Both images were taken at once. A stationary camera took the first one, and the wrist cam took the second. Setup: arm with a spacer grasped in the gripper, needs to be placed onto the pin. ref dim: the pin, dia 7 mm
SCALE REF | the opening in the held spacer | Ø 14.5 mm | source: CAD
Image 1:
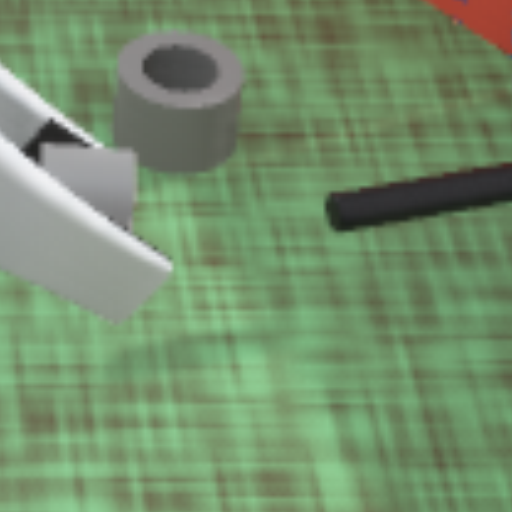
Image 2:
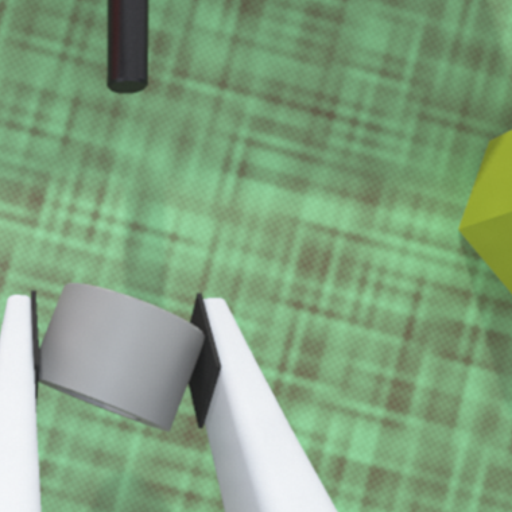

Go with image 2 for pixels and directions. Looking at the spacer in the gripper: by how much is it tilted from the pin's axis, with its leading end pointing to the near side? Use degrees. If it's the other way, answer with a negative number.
-5
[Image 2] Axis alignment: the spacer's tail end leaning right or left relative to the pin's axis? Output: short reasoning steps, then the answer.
Leading end at [133, 311]
10 mm back along its center line: [111, 369]
If it were straight, that would be at [133, 374]
The difference has a component of 22.2 px left
At about 6.35 px/mm, that's 22.2 / 6.35 = 3.5 mm
Its tail end leans asin(3.5 / 10) = 20° that way, so its leading end points right
Answer: left
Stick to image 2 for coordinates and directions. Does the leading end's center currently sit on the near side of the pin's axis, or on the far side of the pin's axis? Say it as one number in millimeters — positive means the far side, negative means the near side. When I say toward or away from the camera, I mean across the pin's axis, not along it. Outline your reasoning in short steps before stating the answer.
Image 2: leading end at [133, 311], pin at [127, 87]
Image 1: leading end at [129, 221], pin at [332, 213]
Let g be the gap along the axis, d the offset away from image 2's camera, and s the offset to the right in image 2
s ≈ 1.3 mm
In image 2 it looks 34.1 mm out along the axis: 0.94 g + 0.34 d = 34.1
In image 1 it looks -4.5 mm across the axis (down is positive): 0.84 d + 0.54 s = -4.5
Solving: g = 38.5 mm, d = -6.2 mm
Answer: -6.2
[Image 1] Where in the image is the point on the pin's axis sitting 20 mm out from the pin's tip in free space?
[226, 232]
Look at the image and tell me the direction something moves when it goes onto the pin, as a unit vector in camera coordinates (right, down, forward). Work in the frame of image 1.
[0.96, -0.10, 0.27]
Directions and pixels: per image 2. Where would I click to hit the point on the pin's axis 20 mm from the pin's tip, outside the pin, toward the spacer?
[126, 204]
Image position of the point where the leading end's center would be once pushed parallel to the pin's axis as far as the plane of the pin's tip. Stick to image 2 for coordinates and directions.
[135, 73]
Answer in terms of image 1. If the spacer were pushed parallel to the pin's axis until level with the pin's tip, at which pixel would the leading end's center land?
[336, 186]
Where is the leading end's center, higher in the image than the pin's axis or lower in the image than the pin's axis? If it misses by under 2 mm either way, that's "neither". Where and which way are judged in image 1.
higher
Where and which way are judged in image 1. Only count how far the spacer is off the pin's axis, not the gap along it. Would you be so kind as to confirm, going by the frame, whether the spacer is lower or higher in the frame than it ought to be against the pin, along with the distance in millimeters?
Higher, 4.5 mm
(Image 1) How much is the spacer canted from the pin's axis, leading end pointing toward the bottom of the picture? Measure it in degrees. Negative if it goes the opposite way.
14
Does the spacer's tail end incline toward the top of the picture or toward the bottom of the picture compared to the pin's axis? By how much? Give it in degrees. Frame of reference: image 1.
14° up
